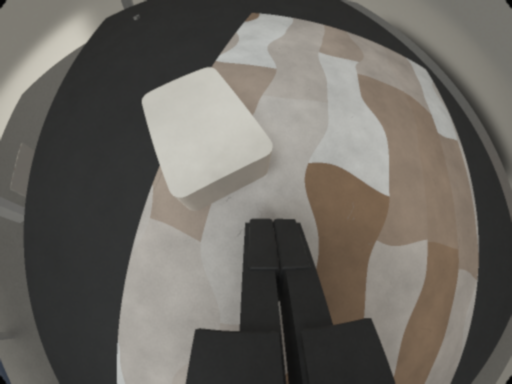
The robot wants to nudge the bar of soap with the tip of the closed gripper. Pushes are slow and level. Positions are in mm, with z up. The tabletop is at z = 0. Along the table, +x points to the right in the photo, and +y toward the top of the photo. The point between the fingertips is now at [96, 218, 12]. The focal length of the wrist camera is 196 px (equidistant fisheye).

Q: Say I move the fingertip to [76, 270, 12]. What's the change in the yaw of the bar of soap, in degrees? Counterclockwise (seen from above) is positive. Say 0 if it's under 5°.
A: 8
